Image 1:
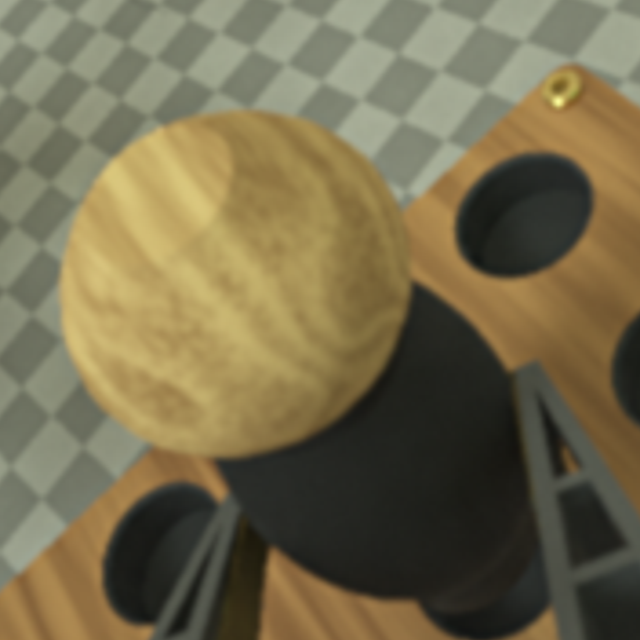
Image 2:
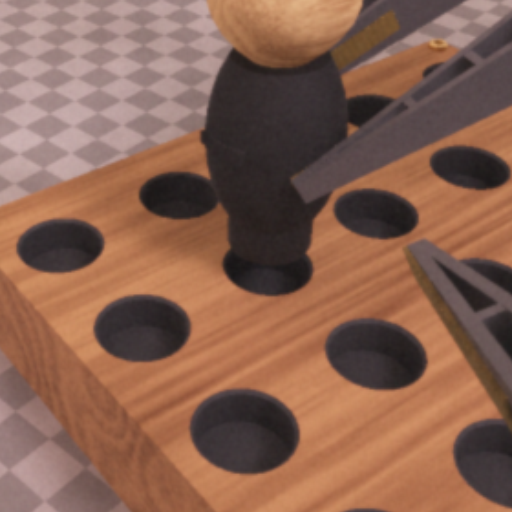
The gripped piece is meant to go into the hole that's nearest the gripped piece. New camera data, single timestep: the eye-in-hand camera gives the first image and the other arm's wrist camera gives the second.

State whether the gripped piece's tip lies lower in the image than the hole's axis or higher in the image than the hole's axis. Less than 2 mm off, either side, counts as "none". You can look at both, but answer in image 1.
none

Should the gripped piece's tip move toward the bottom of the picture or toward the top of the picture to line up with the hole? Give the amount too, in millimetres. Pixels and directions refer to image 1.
0.3 mm down

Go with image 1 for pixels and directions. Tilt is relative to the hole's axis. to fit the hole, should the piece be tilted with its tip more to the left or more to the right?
right

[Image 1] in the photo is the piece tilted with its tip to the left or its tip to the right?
left

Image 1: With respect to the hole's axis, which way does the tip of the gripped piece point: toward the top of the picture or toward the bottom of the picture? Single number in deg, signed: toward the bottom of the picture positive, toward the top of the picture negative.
1
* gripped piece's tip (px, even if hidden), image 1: [464, 535]
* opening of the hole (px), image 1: [487, 556]
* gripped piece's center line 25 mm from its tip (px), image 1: [395, 458]
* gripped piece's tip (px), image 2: [269, 242]
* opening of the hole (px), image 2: [267, 265]
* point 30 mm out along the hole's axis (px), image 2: [277, 171]
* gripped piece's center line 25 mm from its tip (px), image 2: [274, 157]
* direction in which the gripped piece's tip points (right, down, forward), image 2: [0.02, 0.81, 0.58]
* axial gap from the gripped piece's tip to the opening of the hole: 8.1 mm
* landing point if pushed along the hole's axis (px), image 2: [266, 265]
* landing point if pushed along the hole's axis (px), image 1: [487, 555]
